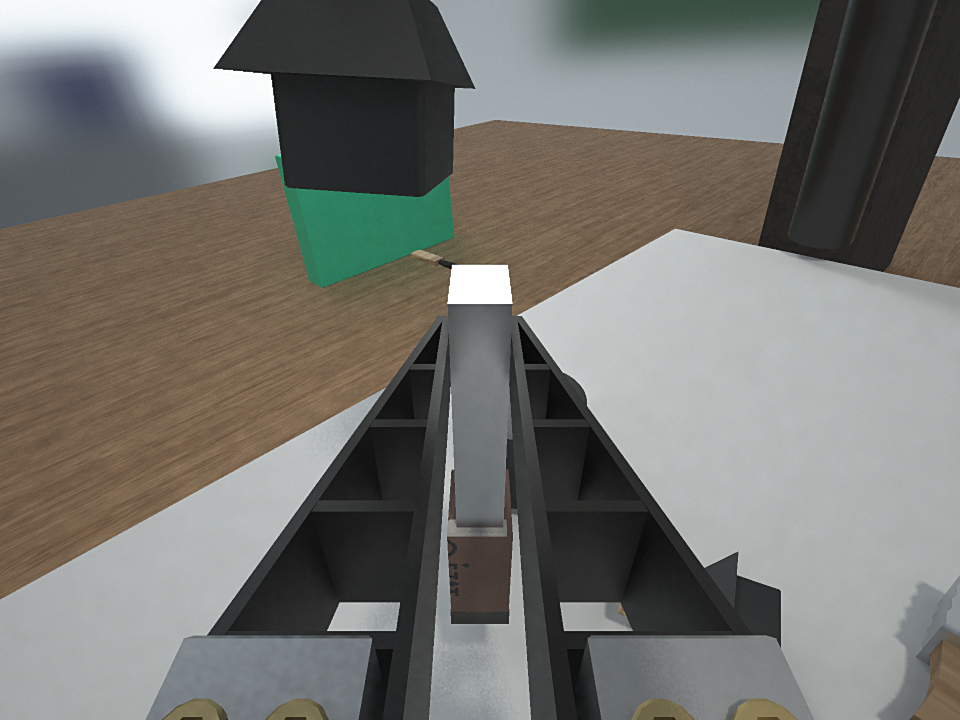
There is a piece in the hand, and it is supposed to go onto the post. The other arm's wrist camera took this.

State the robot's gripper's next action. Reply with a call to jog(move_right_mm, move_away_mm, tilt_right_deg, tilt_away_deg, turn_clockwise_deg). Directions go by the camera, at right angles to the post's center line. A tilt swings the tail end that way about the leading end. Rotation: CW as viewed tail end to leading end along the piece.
jog(18.2, 5.7, -3, -5, -6)
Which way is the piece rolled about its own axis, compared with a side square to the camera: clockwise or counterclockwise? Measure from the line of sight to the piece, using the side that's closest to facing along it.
clockwise
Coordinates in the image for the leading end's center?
(379, 179)
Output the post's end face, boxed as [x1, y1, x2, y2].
[447, 264, 512, 303]
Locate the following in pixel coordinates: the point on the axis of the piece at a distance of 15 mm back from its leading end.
(375, 81)
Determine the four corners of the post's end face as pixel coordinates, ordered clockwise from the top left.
(452, 264), (507, 264), (512, 303), (447, 303)
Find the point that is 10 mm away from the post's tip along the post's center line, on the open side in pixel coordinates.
(479, 236)
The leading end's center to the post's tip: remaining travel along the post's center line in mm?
22.9 mm
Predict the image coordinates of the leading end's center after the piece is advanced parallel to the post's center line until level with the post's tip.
(392, 298)
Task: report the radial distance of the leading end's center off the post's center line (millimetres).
19.1
